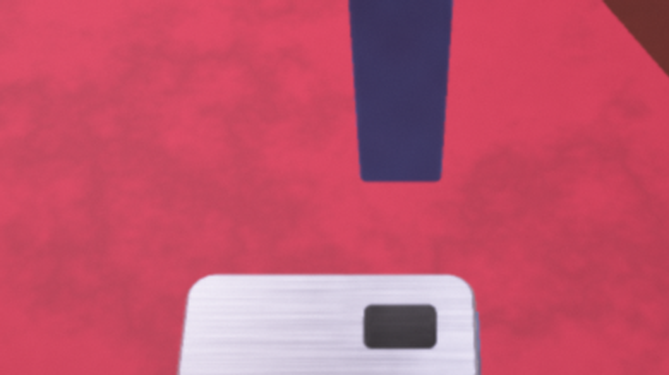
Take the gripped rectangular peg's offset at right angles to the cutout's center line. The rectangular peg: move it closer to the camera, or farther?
Closer

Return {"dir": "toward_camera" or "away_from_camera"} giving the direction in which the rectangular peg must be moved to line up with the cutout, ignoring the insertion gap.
{"dir": "toward_camera"}

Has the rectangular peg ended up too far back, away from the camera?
Yes
